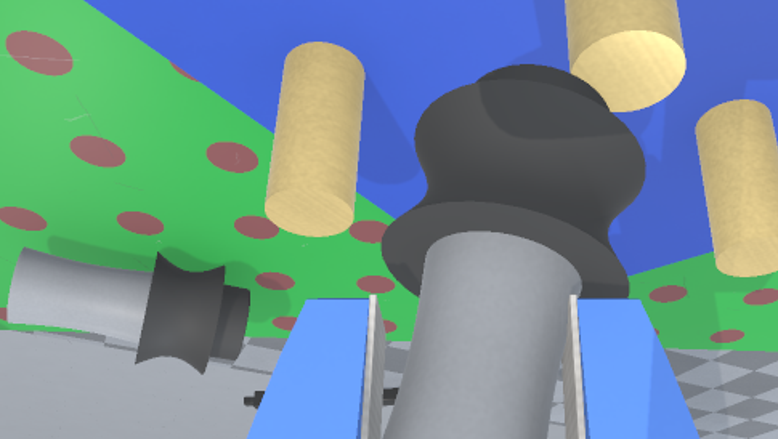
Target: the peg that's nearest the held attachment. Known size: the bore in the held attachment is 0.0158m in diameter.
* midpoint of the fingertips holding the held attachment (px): (473, 314)
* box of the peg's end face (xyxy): [570, 30, 685, 112]
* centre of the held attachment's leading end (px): (537, 118)
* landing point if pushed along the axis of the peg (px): (537, 105)
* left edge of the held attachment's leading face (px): (466, 115)
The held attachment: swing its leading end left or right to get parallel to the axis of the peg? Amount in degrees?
12 degrees left
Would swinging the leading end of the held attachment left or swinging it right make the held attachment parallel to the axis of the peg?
left
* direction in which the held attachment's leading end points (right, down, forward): [0.21, -0.88, 0.42]
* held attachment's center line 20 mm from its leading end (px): (511, 235)
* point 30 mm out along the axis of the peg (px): (649, 265)
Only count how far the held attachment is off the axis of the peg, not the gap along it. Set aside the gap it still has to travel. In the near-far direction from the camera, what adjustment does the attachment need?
Move it nearer the camera.
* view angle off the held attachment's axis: 50 degrees
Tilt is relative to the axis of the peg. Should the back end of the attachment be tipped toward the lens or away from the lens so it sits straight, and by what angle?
Away from the lens, 2°
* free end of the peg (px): (627, 74)
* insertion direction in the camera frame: [0.00, -0.90, 0.43]
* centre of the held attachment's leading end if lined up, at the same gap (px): (628, 86)
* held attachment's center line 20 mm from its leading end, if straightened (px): (543, 238)
